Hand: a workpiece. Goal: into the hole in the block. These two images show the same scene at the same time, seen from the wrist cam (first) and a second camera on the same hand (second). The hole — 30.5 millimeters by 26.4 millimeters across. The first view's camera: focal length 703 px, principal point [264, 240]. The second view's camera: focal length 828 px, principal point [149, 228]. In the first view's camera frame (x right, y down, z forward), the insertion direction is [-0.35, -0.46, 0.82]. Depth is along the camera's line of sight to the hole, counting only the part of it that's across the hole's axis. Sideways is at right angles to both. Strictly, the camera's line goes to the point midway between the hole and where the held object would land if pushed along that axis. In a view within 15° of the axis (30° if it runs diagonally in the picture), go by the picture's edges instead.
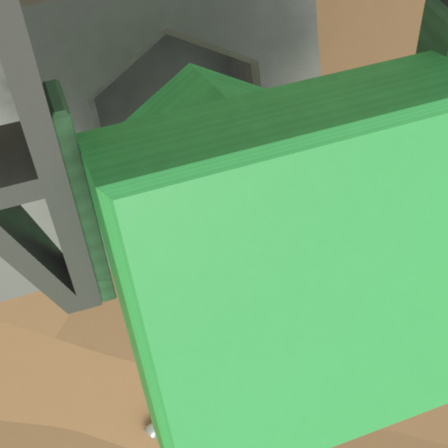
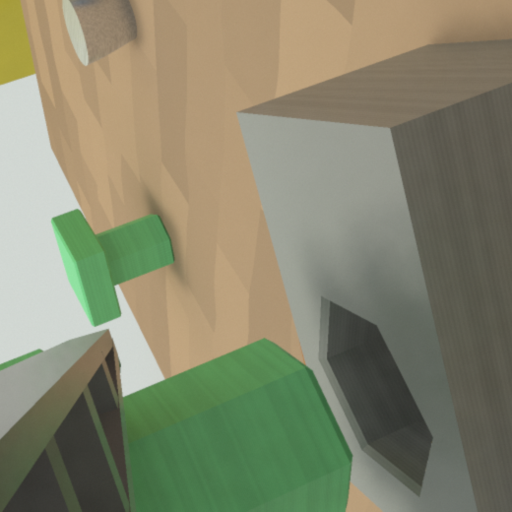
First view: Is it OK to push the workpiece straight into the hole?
Yes. It's lined up and straight, so slide it straight in.
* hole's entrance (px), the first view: [184, 126]
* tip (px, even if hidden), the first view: [202, 148]
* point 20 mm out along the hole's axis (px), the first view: [220, 171]
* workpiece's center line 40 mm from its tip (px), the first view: [305, 277]
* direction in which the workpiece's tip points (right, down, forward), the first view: [-0.35, -0.46, 0.82]
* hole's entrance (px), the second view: [368, 393]
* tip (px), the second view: [310, 419]
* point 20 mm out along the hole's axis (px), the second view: [252, 445]
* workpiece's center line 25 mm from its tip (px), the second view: [158, 487]
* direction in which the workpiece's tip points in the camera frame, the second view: [0.92, -0.34, 0.20]
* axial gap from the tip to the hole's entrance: 10.1 mm
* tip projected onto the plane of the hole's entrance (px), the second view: [368, 393]
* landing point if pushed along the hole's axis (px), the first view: [185, 127]
